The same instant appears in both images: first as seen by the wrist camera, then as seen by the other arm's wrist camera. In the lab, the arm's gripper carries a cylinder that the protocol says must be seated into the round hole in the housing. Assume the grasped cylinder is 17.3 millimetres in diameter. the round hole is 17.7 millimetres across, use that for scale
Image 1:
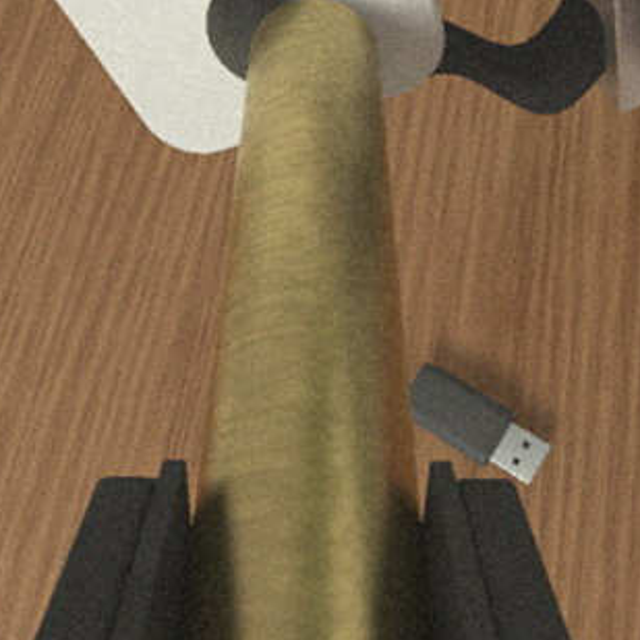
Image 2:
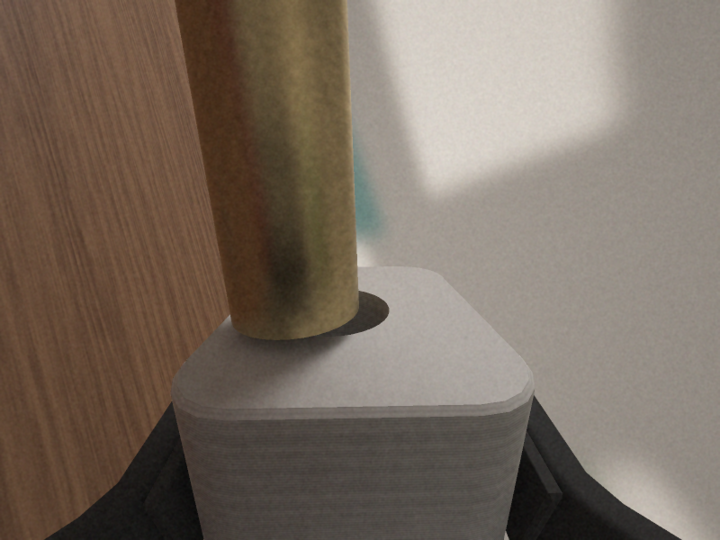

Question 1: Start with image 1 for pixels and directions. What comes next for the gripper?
Shift the cylinder 5.9 mm to the left and 2.2 mm nearer to the camera. Then push it straight in.
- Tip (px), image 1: (314, 58)
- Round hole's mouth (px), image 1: (272, 31)
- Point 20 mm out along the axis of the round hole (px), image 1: (262, 123)
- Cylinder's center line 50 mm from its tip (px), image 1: (309, 390)
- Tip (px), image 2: (298, 308)
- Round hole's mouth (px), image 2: (333, 308)
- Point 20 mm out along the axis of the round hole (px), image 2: (329, 174)
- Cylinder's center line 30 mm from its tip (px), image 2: (272, 60)
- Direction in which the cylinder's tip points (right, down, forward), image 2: [0.03, 0.96, 0.28]
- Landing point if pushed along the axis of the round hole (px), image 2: (298, 321)
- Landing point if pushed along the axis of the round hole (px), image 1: (315, 50)
